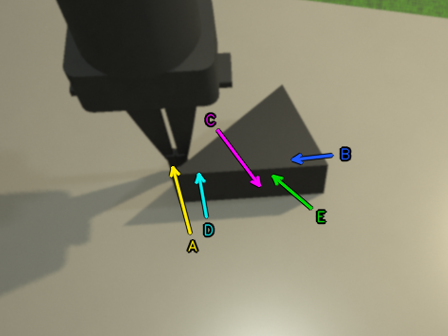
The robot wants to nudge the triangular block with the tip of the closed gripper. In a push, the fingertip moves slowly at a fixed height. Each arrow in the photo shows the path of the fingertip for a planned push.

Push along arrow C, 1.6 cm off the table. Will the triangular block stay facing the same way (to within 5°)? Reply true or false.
false
